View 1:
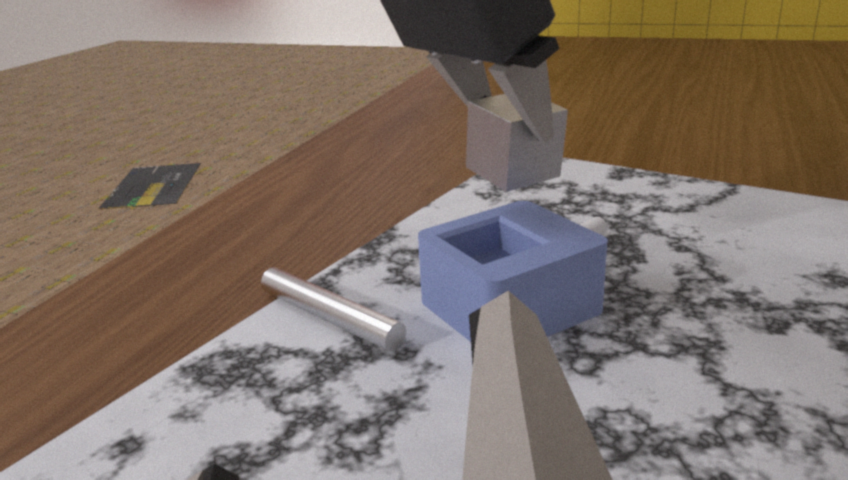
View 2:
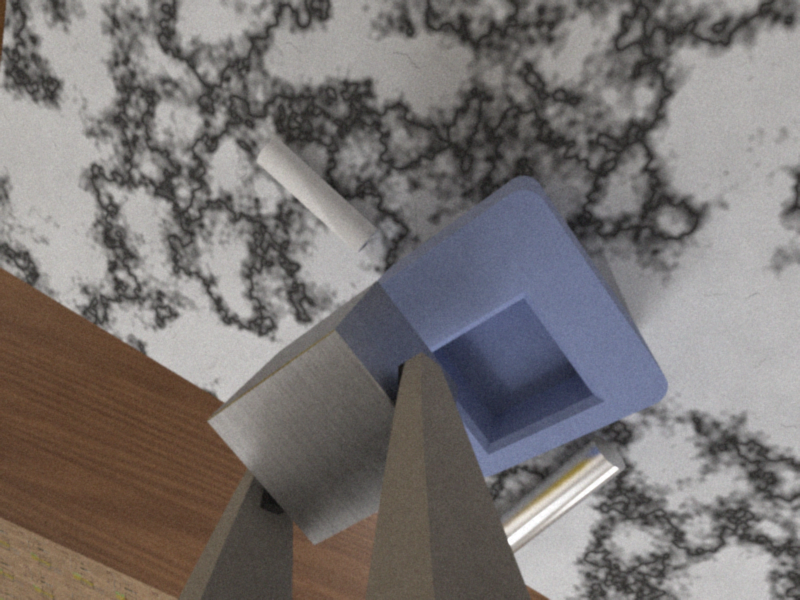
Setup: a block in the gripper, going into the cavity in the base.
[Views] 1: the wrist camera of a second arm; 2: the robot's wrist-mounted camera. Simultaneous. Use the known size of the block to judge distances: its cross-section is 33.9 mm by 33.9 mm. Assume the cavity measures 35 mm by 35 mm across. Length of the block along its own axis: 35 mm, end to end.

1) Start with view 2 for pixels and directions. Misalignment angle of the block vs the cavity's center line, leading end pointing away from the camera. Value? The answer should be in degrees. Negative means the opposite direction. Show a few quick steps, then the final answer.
Leading end at [366, 368]
30 mm back along its center line: [331, 431]
If it were straight, that would be at [321, 438]
The difference has a component of 9.4 px closer to the camera
At about 3.97 px/mm, that's 9.4 / 3.97 = 2.4 mm
Its back end leans asin(2.4 / 30) = 5° that way, so its leading end points farther from the camera
Answer: 5

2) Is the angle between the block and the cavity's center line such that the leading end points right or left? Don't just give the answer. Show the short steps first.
Leading end at [366, 368]
30 mm back along its center line: [331, 431]
If it were straight, that would be at [321, 438]
The difference has a component of 8.6 px right
At about 4.91 px/mm, that's 8.6 / 4.91 = 1.8 mm
Its back end leans asin(1.8 / 30) = 3° that way, so its leading end points left
Answer: Left

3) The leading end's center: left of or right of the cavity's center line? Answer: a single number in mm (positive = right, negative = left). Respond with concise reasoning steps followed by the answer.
Leading end at [366, 368], cavity at [505, 378]
Gap along the axis ≈ 20.4 mm
Pushed straight in, it lands at [387, 336]
Its miss has a component of 125.4 px left
Scale that way ≈ 3.43 px/mm
Offset = 125.4 / 3.43 = 36.6 mm
Answer: -36.6

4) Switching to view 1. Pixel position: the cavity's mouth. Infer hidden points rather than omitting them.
[491, 238]

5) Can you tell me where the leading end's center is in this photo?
[512, 172]

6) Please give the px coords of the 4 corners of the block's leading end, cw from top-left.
[465, 167], [518, 153], [560, 176], [506, 192]

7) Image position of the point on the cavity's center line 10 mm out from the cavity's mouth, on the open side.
[491, 219]

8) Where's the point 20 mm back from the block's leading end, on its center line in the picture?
[515, 135]

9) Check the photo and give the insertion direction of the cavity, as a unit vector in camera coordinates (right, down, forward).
[0.05, 0.90, 0.43]

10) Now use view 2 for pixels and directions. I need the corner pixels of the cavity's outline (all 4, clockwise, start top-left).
[422, 360], [523, 300], [594, 398], [489, 447]

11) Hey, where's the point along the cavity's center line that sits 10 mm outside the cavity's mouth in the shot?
[504, 396]

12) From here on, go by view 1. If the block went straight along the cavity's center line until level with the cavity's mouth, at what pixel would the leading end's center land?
[512, 209]
